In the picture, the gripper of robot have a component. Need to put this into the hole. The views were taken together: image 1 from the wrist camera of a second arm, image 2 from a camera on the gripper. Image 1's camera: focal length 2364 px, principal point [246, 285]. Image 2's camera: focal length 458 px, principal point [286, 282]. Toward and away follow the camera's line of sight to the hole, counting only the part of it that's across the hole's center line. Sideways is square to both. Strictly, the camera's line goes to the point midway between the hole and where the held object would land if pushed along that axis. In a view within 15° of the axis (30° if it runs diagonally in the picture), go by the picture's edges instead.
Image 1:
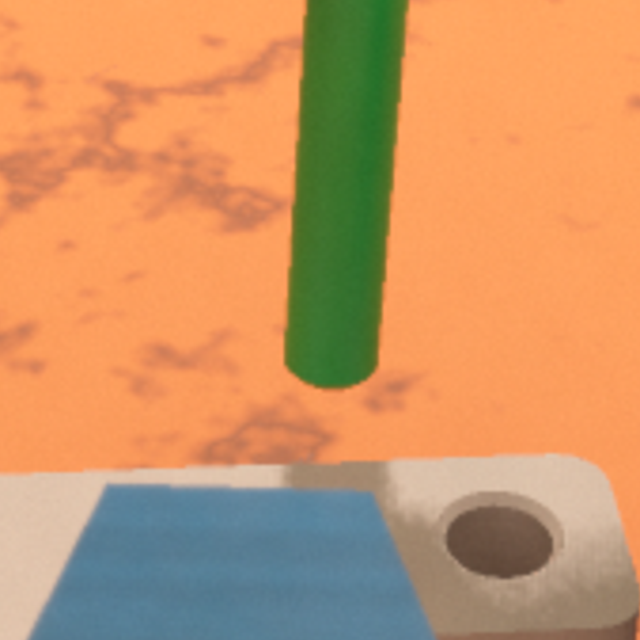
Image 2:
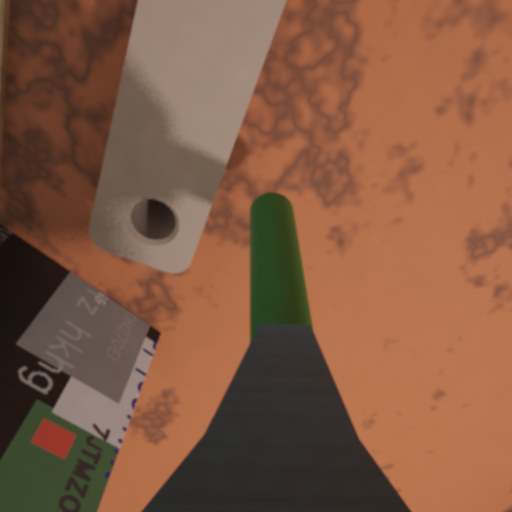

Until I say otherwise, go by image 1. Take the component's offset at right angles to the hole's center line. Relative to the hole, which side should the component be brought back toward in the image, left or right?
Right
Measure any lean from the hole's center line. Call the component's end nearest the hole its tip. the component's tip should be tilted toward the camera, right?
no
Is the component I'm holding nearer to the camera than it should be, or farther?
It's farther than it should be.
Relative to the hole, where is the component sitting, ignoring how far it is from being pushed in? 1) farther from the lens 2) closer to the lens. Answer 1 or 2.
1
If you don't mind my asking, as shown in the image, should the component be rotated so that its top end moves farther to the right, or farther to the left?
Its top end should move 2° farther to the left.
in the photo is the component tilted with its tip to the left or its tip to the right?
left
